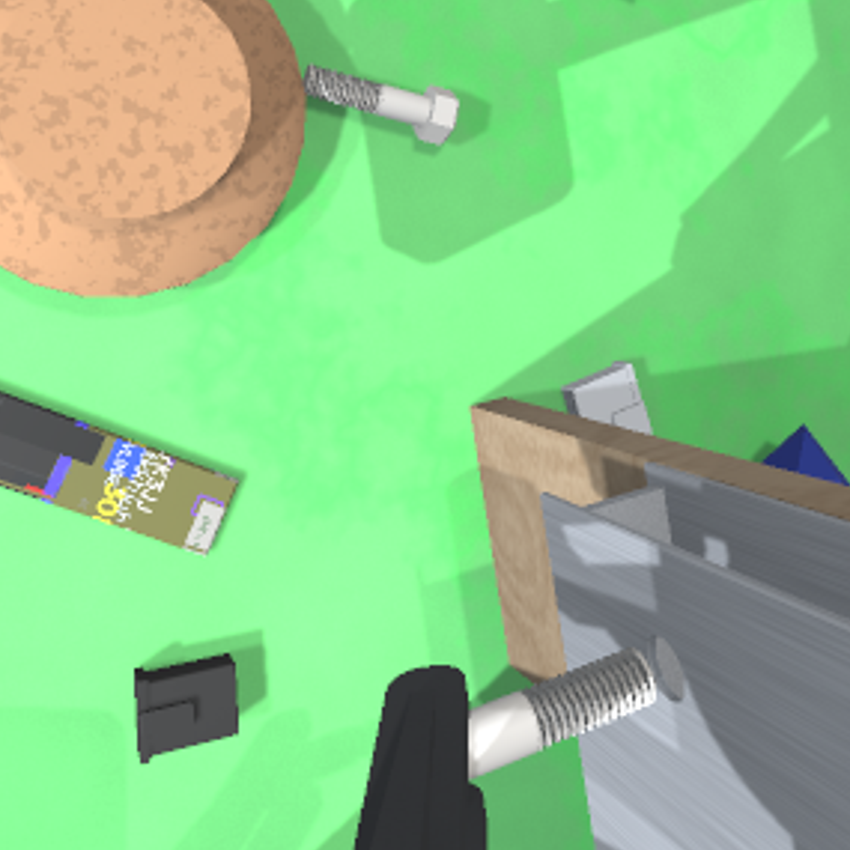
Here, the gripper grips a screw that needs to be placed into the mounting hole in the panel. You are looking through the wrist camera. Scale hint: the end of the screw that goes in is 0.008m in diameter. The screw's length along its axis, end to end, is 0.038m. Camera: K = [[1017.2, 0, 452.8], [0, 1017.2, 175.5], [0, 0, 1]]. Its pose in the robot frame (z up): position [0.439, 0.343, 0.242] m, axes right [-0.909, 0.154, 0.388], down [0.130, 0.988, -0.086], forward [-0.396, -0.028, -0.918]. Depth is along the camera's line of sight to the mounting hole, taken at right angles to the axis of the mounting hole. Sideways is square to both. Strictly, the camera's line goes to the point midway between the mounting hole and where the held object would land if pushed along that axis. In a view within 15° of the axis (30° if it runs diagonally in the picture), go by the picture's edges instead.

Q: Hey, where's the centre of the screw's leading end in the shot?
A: x=641, y=674

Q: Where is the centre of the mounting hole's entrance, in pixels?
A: x=665, y=668

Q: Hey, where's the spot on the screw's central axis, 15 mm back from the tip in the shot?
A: x=548, y=712

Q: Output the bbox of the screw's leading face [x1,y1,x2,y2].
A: [627, 646, 656, 703]

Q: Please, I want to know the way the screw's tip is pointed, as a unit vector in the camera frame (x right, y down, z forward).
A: [0.92, -0.17, 0.35]

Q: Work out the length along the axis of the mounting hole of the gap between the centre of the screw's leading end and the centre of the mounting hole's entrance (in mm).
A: 2.6

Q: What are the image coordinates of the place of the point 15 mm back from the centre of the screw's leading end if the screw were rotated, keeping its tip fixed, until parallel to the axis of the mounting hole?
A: x=550, y=710

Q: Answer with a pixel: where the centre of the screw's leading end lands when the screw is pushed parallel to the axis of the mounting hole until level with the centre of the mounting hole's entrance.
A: x=656, y=669

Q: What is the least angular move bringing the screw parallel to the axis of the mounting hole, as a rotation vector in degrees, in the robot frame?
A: [0, -3, -2]

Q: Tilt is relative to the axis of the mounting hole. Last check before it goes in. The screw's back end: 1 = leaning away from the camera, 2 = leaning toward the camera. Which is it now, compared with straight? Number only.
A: 1

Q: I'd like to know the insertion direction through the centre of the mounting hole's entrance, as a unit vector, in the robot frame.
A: [-1.00, 0.00, 0.00]

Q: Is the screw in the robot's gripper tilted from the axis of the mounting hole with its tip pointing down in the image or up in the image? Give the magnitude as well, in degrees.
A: 0.6° up

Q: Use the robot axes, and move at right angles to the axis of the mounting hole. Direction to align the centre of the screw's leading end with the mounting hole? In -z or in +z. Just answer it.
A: +z

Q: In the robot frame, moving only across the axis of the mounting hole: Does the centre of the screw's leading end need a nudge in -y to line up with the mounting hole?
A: Yes

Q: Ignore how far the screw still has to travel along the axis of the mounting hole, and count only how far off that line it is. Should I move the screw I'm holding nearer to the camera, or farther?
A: I should move it nearer.

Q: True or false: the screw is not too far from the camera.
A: False

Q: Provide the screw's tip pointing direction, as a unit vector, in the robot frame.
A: [-1.00, -0.04, 0.05]

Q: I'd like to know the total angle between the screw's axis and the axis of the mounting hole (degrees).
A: 3.5
